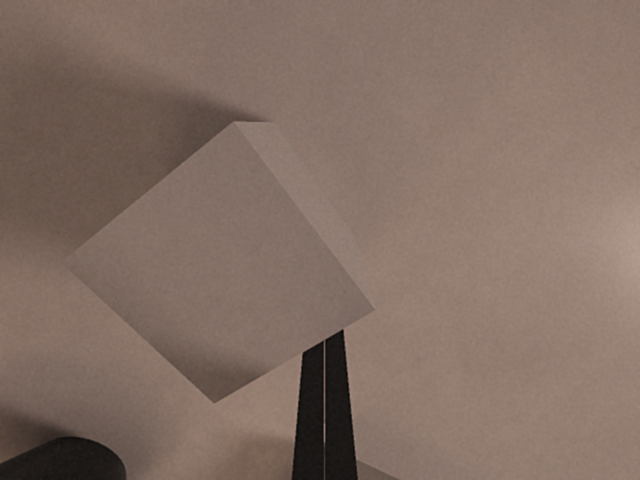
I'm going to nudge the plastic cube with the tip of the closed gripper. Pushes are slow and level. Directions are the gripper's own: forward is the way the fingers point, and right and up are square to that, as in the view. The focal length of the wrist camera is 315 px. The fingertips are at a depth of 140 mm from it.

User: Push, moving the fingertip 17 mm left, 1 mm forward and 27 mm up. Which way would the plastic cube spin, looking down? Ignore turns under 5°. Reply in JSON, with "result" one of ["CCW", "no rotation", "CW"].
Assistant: {"result": "no rotation"}

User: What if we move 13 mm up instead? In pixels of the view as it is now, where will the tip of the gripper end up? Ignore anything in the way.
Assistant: [323, 312]

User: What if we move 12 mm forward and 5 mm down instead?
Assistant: [324, 330]

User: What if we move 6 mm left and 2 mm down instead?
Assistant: [309, 342]

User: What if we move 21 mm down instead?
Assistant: [324, 373]

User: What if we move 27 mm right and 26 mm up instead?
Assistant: [389, 286]

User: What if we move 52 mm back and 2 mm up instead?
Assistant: [324, 448]
